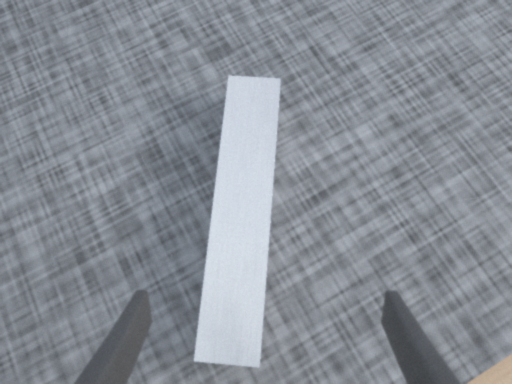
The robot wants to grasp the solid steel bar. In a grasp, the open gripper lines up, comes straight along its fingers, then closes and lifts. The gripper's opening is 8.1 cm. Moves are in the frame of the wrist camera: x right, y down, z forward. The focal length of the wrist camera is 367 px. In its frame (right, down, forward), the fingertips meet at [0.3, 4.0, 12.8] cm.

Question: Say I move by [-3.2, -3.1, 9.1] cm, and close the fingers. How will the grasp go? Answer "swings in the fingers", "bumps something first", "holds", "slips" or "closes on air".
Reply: holds

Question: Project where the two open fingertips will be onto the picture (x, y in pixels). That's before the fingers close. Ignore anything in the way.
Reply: [141, 207] and [276, 206]

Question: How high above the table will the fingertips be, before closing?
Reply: 1.2 cm

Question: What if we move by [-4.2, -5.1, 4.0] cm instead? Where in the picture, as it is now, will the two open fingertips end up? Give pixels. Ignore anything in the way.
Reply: [83, 169] and [259, 167]

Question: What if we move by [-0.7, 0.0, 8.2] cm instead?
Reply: [178, 262] and [320, 262]
